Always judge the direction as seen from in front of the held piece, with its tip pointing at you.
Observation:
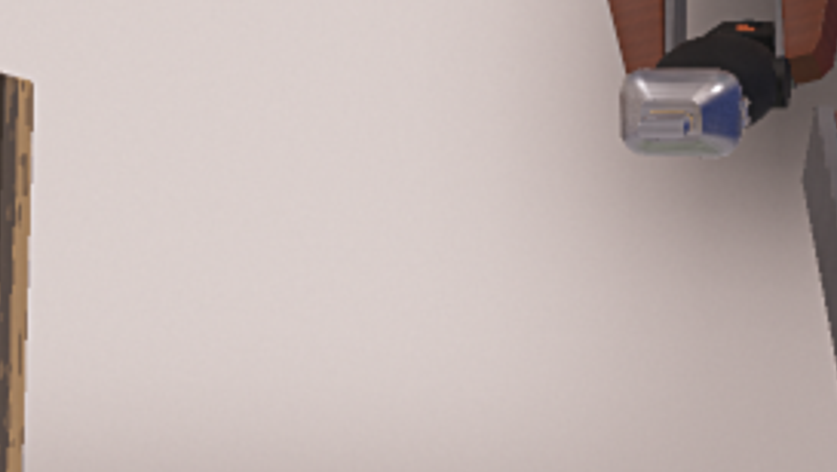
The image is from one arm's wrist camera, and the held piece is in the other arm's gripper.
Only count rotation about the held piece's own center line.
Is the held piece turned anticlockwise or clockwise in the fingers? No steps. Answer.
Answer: Clockwise
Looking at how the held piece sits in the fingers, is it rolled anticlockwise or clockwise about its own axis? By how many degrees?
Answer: Clockwise, 15 degrees
